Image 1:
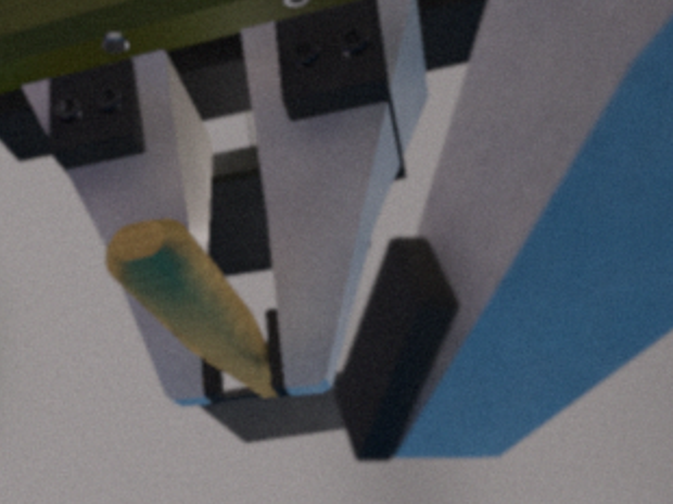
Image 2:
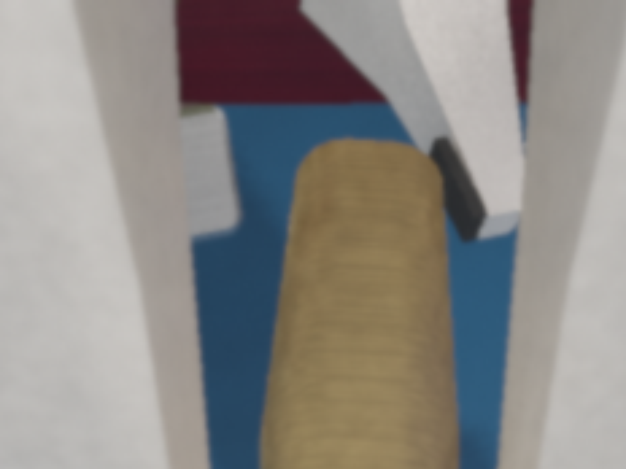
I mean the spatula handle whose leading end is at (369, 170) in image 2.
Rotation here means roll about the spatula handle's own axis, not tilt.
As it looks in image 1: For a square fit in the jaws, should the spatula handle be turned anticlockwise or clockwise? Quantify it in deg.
3.2° clockwise
